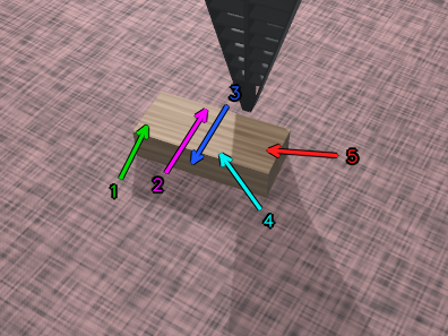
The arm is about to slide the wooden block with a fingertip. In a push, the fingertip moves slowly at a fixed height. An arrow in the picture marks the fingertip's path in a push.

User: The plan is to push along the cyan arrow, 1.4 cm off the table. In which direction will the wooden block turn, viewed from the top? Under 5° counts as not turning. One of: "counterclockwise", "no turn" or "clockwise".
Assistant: counterclockwise
